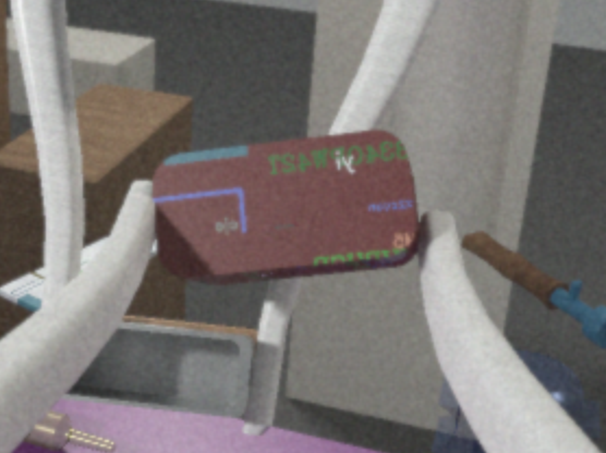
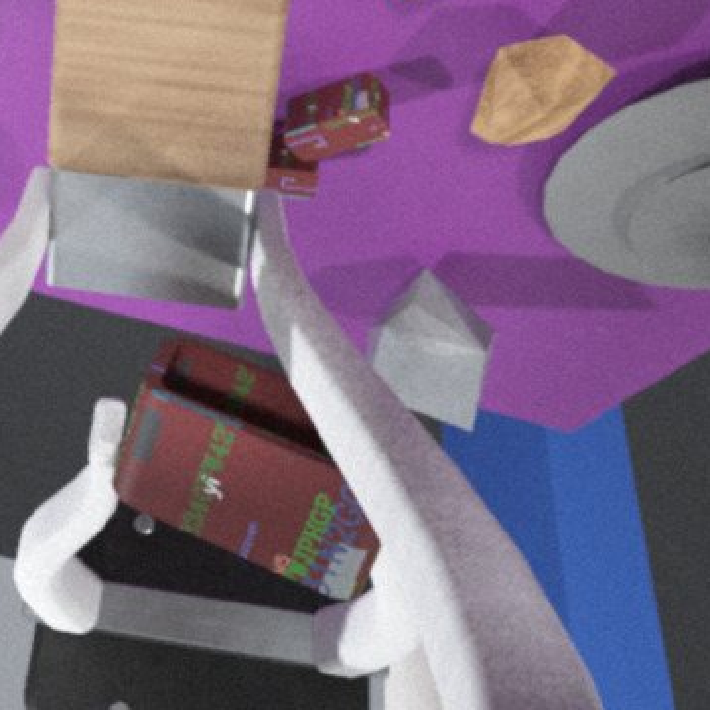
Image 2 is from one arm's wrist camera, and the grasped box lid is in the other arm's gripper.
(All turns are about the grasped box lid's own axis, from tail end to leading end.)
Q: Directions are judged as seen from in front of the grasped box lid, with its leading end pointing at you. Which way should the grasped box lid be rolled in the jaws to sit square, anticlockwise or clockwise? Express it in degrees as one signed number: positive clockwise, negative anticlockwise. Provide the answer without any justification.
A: -11

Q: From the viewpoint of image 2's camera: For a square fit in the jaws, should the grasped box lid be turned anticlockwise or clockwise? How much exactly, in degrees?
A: anticlockwise, 11°

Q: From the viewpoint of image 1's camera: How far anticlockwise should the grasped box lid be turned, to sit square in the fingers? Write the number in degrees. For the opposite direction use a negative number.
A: -11

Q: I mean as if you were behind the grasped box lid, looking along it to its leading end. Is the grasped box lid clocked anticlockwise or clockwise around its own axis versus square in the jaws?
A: anticlockwise
